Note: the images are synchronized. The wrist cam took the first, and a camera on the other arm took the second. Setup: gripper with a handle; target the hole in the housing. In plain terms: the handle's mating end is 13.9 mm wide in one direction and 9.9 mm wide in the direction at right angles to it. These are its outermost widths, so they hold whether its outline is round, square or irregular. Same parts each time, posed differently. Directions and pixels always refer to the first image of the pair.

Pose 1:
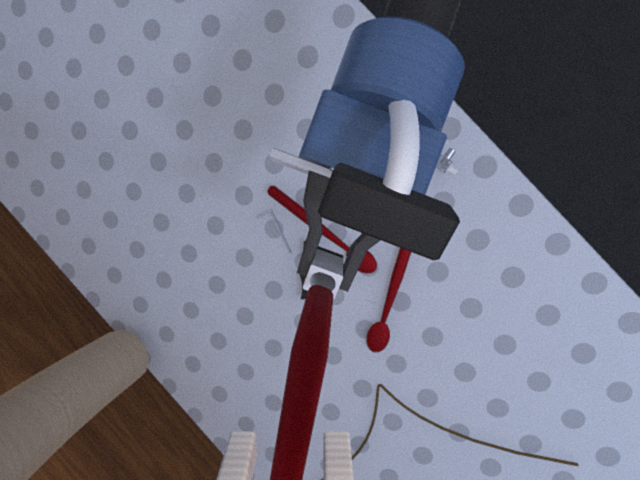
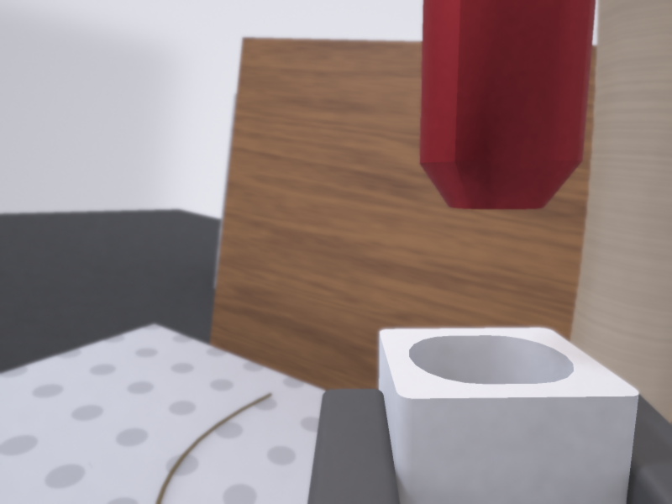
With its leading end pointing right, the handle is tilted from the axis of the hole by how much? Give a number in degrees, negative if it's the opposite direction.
0
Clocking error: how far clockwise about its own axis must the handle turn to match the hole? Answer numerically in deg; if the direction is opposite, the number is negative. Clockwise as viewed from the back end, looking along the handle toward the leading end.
0
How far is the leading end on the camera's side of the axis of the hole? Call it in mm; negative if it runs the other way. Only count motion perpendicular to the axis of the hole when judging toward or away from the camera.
-0.1
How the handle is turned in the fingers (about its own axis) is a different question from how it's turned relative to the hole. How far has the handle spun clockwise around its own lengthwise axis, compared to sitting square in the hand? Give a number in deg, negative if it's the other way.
20
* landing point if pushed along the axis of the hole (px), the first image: (322, 282)
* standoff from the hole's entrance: 14.4 mm

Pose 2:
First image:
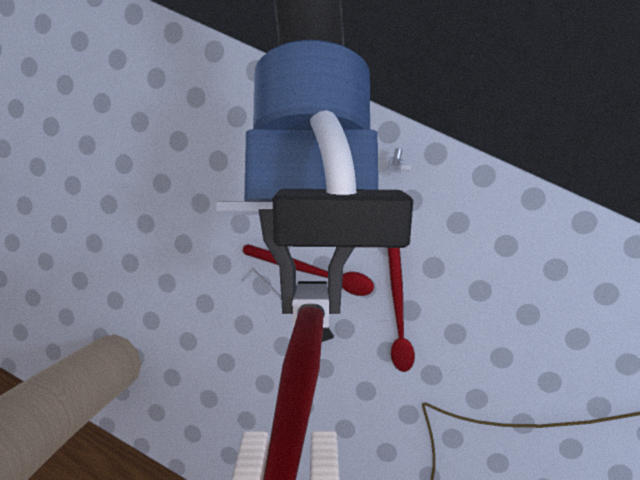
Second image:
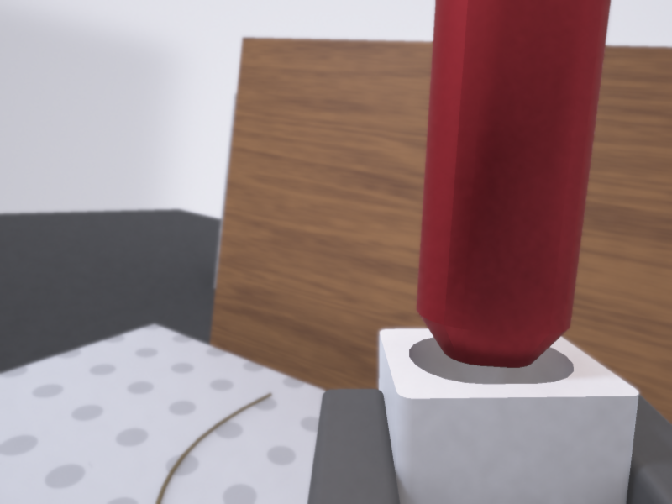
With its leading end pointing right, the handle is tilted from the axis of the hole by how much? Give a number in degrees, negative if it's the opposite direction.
2
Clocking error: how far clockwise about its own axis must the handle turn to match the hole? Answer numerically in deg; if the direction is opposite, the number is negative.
-5
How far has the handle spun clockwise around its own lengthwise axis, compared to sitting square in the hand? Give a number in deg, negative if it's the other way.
5
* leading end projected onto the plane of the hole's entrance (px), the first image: (311, 313)
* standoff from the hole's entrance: 0.3 mm

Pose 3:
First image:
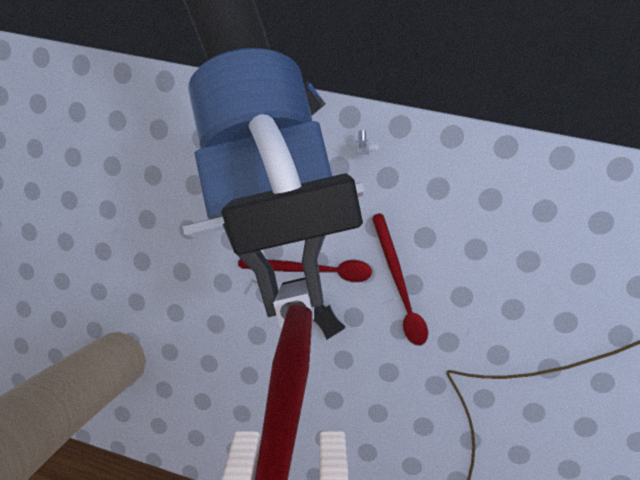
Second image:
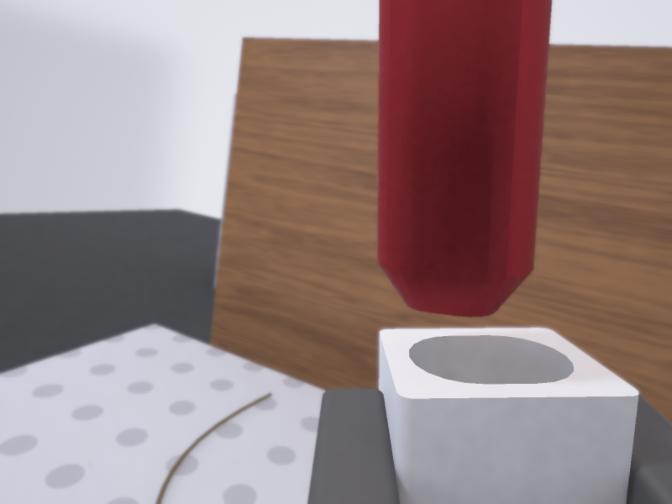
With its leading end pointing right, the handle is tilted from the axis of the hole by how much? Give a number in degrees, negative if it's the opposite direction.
0
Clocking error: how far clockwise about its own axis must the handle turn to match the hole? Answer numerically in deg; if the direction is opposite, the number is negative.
-25
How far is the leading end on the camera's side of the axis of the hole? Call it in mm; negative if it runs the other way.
1.9
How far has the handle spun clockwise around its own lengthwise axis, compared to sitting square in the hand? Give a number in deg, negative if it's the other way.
11
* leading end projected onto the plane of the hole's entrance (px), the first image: (300, 308)
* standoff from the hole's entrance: 5.2 mm
